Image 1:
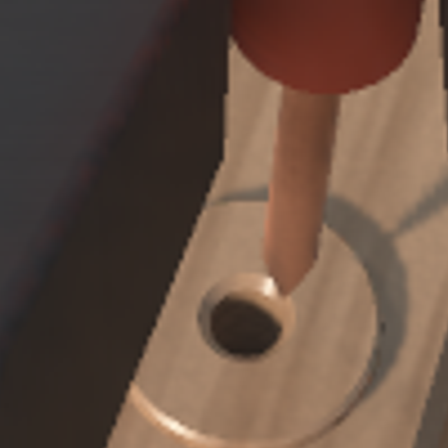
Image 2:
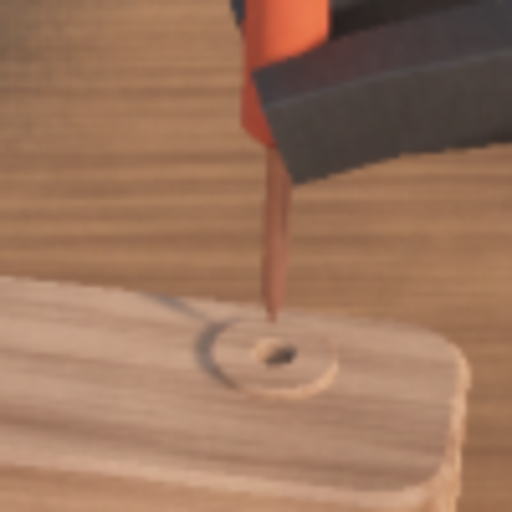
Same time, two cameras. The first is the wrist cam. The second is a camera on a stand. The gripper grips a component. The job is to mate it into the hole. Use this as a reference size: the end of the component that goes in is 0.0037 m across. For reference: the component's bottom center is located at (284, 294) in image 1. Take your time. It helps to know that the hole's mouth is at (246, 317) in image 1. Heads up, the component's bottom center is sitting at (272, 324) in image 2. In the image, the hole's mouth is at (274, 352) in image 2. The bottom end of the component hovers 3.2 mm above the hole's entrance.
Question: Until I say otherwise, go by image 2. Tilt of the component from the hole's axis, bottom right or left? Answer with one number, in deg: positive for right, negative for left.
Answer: +1
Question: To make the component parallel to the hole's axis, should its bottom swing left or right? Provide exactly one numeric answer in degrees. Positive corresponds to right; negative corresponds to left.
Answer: -1
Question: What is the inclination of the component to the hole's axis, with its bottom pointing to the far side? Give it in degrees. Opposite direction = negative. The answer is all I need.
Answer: -3
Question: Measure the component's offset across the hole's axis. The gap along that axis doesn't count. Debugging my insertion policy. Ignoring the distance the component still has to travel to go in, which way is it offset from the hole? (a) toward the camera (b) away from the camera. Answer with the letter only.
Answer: b
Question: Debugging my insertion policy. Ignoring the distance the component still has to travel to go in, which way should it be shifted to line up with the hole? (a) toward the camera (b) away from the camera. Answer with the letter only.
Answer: a
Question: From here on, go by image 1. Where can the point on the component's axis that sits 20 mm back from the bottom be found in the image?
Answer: (306, 133)
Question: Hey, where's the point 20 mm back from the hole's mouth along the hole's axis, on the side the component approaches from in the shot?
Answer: (247, 160)
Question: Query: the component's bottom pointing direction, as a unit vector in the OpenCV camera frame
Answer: [-0.07, 0.70, 0.71]
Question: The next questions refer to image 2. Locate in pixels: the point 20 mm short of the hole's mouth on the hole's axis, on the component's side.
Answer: (281, 238)
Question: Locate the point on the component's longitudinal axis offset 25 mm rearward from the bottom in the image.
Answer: (279, 174)
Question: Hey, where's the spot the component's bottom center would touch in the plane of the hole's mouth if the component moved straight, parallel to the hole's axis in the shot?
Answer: (271, 341)
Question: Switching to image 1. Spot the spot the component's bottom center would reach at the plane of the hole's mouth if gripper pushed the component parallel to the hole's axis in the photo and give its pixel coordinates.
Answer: (283, 318)
